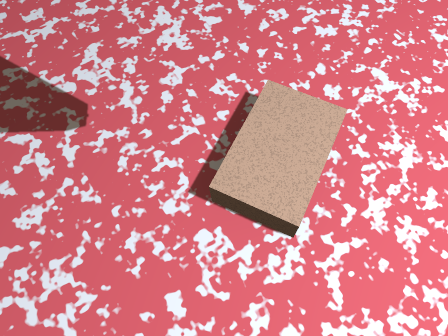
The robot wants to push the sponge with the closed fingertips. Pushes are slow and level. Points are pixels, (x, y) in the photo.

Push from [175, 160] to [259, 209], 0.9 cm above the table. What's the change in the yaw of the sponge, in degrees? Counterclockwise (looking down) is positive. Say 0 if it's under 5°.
33
